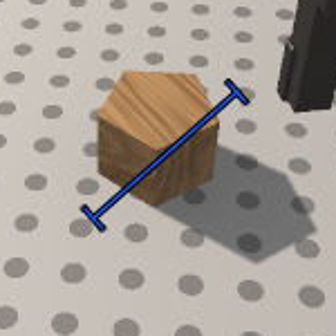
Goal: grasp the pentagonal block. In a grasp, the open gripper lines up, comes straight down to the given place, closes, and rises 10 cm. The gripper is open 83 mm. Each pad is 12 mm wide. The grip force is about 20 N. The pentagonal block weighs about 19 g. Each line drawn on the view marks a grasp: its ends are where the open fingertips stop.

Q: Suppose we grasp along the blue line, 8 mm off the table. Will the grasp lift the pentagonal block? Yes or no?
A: Yes
